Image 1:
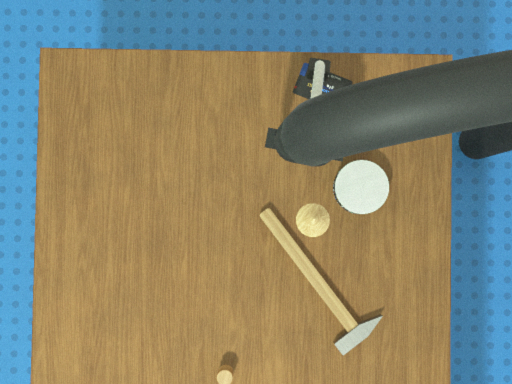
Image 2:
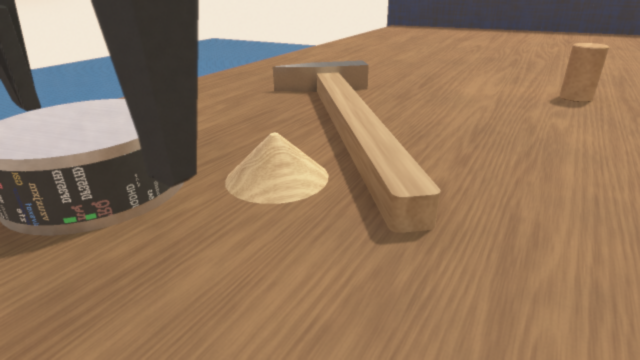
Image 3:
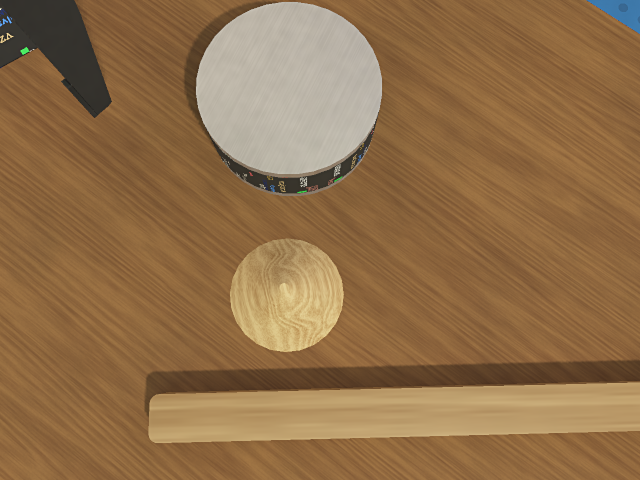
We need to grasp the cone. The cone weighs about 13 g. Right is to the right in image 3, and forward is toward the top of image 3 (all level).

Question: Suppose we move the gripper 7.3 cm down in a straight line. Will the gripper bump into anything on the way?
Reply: Yes
